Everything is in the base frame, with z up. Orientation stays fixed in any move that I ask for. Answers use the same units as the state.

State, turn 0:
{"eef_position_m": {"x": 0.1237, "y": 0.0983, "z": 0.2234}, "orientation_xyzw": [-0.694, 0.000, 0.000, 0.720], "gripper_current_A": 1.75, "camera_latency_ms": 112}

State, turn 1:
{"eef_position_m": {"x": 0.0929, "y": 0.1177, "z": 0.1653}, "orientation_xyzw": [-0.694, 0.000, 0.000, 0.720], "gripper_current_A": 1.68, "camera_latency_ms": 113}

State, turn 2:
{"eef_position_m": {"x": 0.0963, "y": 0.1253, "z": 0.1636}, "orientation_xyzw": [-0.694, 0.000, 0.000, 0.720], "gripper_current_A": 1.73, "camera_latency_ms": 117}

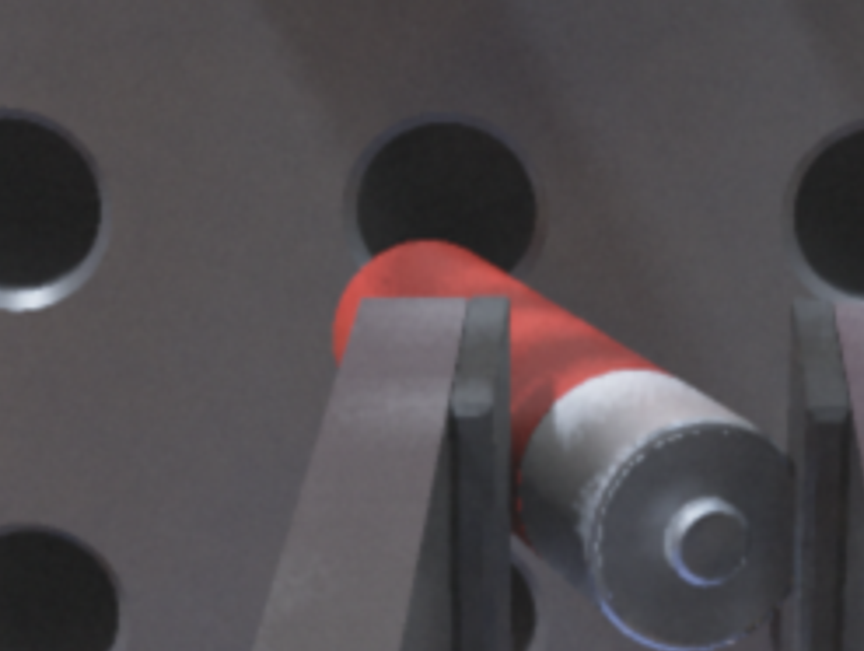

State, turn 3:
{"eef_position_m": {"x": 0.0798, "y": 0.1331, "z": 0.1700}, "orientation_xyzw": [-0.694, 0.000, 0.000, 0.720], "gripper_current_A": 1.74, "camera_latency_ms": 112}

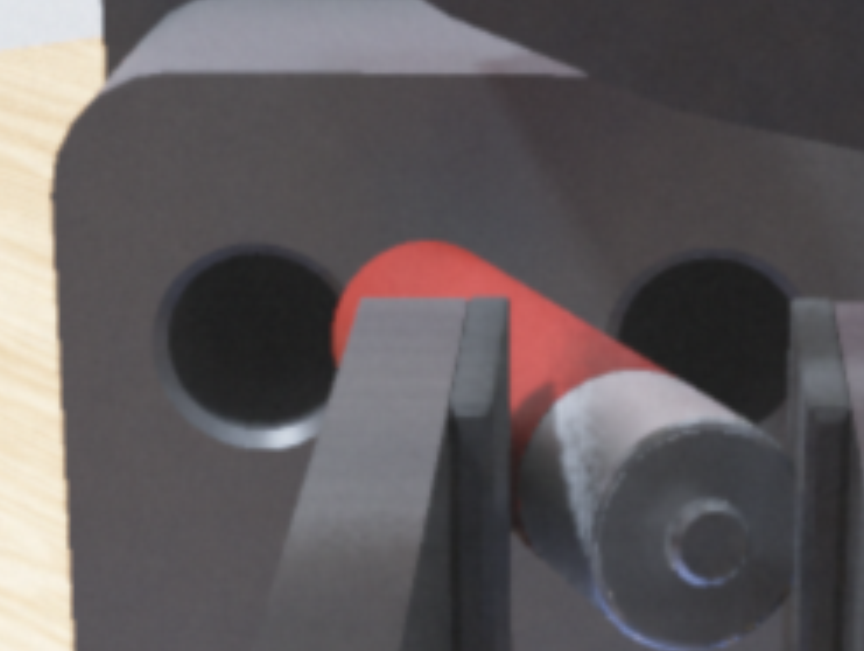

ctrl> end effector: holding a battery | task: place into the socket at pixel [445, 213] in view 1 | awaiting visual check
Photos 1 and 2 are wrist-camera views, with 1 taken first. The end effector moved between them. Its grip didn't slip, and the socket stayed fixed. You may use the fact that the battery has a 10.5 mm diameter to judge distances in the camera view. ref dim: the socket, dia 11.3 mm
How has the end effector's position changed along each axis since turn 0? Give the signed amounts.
{"x": -0.0439, "y": 0.0348, "z": -0.0534}
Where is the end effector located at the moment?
{"x": 0.0798, "y": 0.1331, "z": 0.1700}
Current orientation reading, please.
[-0.694, 0.000, 0.000, 0.720]
